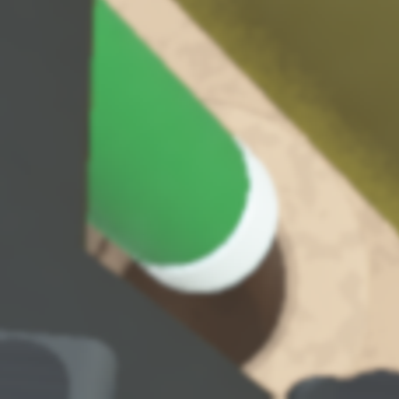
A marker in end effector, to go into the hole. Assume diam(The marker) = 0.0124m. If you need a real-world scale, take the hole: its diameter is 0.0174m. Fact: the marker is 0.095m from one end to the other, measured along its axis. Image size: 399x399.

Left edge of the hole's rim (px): (91, 279)

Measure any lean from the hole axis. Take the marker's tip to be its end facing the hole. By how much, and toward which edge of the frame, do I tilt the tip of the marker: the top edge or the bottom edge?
3° toward the top edge

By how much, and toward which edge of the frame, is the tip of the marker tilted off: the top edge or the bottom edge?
3° toward the bottom edge

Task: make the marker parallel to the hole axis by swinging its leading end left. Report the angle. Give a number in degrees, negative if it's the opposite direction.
16

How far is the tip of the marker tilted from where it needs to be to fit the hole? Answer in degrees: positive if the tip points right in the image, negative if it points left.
+16°
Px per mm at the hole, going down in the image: 11.7
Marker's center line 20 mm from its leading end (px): (138, 155)
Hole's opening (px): (189, 279)
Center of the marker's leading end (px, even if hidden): (206, 216)

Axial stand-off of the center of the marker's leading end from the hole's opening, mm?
Unclear when looking along the axis: roughly 12 to 35 mm. A look from the side would help.
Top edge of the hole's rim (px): (190, 179)

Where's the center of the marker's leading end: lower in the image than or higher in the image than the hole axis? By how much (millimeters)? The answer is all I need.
2.5 mm higher

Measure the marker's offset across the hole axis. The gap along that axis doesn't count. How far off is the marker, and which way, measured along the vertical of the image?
2.5 mm toward the top
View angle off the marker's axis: 20 degrees
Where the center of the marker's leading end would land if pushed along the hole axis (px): (200, 249)
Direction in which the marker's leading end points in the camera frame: [0.25, 0.46, 0.85]
